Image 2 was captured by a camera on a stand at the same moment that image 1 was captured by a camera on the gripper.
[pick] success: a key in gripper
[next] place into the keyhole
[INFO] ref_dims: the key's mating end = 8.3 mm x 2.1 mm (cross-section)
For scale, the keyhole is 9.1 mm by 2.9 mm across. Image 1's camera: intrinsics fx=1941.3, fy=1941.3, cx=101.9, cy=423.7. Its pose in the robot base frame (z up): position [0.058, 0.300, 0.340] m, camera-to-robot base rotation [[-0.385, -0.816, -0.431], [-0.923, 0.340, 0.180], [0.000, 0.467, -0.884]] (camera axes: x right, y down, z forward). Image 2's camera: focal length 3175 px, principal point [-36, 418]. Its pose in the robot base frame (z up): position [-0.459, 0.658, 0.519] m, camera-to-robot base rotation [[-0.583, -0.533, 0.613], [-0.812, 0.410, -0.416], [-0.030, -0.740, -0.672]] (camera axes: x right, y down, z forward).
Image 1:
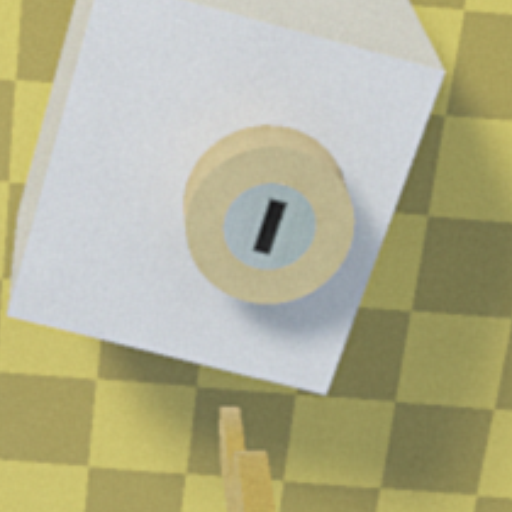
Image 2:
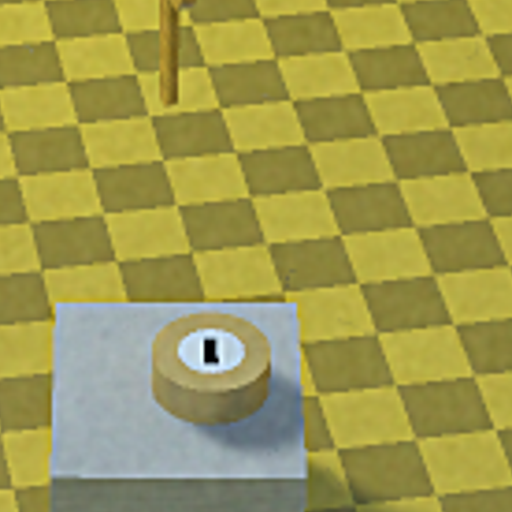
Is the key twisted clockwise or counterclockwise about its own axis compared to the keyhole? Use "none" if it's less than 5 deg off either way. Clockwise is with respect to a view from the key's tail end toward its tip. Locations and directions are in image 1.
Counterclockwise

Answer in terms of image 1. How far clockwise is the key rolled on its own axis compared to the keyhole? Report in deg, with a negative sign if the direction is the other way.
-15

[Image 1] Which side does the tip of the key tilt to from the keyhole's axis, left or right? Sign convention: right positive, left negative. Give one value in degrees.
0

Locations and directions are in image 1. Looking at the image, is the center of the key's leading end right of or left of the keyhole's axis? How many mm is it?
Left, 9.7 mm

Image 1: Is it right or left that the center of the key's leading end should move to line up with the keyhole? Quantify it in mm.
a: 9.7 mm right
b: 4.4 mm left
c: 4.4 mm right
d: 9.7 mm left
a

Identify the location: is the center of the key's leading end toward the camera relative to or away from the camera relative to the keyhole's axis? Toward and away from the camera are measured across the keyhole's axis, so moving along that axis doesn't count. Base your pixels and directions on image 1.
Toward

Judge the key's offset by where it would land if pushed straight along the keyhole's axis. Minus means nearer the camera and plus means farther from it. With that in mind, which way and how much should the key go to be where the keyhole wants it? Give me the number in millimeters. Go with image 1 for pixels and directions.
+4.1 mm

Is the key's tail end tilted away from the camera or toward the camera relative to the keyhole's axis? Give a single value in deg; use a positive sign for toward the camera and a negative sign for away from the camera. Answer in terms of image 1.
0
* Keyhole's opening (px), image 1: [269, 226]
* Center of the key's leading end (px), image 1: [228, 416]
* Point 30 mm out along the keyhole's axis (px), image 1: [286, 307]
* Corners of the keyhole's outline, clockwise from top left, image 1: [269, 197], [287, 202], [269, 255], [252, 250]
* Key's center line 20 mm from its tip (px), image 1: [238, 497]
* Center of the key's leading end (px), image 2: [167, 102]
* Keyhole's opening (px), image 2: [211, 351]
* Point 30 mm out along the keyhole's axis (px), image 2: [214, 244]
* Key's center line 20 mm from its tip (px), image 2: [168, 21]
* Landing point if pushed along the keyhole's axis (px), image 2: [163, 352]
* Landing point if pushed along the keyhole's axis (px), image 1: [203, 213]
